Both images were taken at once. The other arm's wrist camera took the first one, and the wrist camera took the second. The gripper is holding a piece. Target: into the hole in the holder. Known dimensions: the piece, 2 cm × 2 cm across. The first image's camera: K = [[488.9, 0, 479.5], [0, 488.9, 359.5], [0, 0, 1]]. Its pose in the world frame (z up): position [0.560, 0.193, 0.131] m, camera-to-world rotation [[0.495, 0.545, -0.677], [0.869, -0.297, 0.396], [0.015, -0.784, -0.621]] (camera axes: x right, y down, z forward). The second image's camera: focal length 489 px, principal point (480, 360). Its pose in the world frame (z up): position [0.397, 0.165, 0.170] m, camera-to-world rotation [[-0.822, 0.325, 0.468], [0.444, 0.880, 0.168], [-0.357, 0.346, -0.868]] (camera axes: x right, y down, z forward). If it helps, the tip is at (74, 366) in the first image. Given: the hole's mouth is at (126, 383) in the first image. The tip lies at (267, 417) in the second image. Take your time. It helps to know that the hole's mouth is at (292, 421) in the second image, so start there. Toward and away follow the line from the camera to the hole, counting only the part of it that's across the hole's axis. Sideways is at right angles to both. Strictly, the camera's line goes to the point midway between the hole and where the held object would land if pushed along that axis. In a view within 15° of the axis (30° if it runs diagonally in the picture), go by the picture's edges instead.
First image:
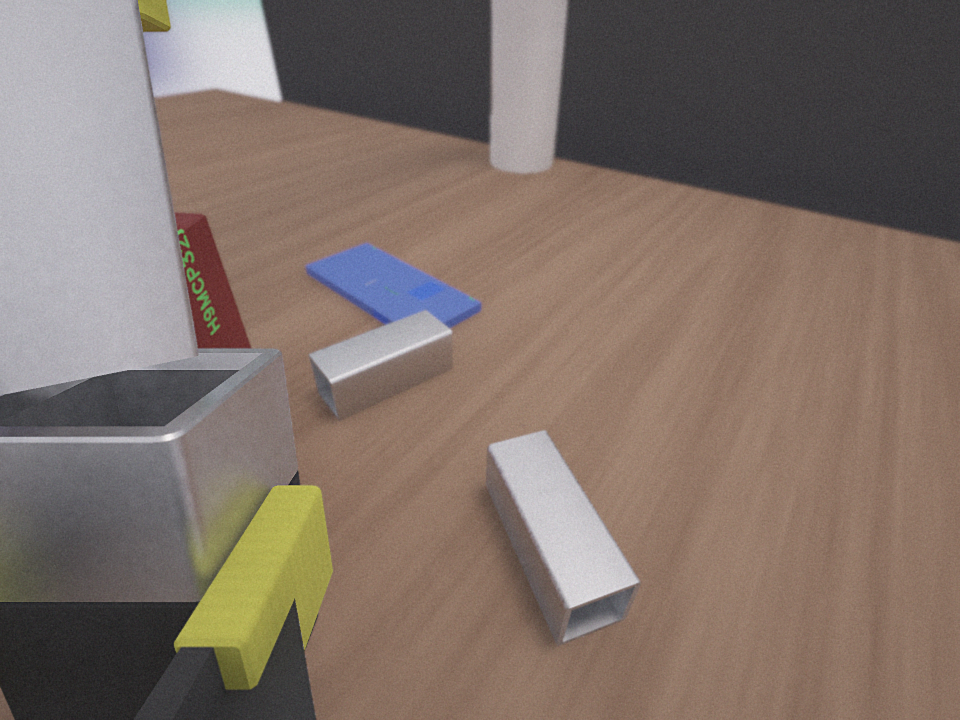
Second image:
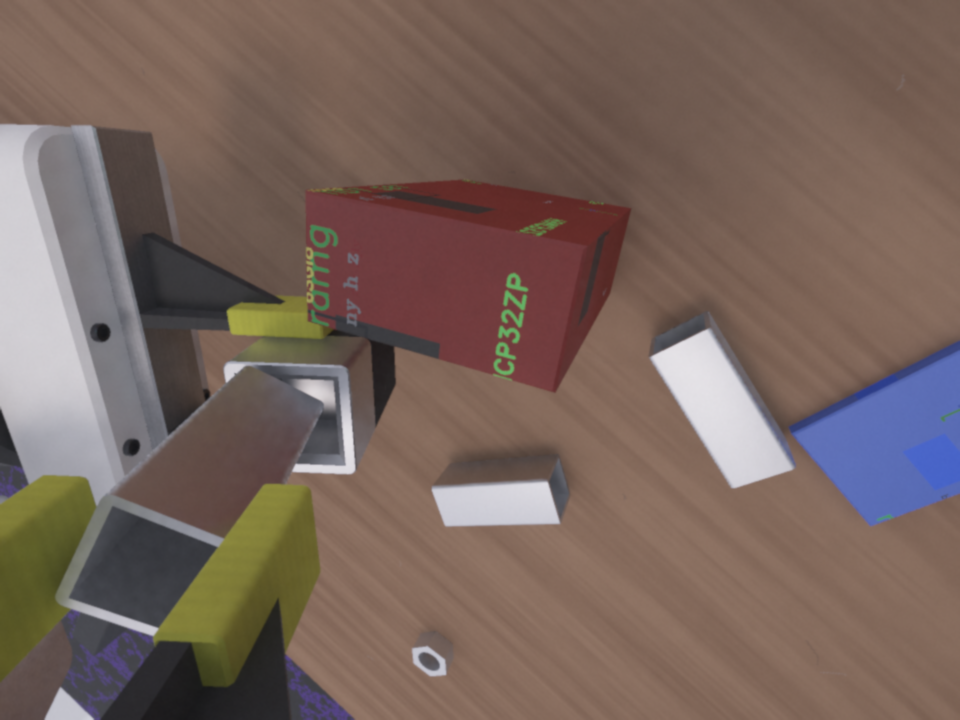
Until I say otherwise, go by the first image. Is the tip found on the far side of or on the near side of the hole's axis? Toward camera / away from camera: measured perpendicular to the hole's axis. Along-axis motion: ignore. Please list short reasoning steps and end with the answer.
The first image: tip at (74, 366), hole at (126, 383)
The second image: tip at (267, 417), hole at (292, 421)
Let g be the gap along the axis, d the offset away from the first image's camera, and s the offset to the right in the first image
s ≈ -4.6 mm
In the first image it looks 3.1 mm out along the axis: 0.95 g + 0.3 d + 0.01 s = 3.1
In the second image it looks 2.5 mm out along the axis: 0.59 g - 0.79 d + 0.16 s = 2.5
Solving: g = 3.7 mm, d = -1.3 mm
Answer: near side
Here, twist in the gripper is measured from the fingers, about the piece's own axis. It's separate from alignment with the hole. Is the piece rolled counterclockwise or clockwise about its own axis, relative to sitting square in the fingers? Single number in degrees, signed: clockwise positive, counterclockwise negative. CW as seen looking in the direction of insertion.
30
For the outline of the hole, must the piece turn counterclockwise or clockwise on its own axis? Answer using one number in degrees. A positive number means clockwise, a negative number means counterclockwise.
-31
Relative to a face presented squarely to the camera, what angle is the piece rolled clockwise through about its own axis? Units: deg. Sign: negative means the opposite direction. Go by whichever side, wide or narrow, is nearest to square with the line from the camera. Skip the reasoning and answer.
-19
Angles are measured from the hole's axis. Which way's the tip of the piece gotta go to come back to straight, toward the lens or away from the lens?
Away
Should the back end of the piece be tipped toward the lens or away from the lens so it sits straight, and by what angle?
Toward the lens, 7°
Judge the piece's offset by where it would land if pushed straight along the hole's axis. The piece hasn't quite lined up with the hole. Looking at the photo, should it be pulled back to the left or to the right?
It should be pulled back to the right.
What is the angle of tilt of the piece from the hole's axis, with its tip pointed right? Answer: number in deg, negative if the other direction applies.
-2
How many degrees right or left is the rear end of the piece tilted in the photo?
2° right.
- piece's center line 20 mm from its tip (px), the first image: (34, 190)
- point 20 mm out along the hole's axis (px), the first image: (86, 223)
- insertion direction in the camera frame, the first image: [0.00, 0.94, 0.33]
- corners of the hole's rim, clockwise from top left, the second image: (243, 380), (330, 383), (337, 459), (255, 455)
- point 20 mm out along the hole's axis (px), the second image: (254, 467)
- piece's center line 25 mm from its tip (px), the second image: (226, 475)
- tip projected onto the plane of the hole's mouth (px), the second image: (274, 410)
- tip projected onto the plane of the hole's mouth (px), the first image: (82, 395)
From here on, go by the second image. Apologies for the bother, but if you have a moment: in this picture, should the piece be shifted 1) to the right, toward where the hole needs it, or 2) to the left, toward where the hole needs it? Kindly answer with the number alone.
1
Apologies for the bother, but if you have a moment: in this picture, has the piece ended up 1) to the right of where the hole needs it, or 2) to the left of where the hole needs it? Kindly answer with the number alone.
2
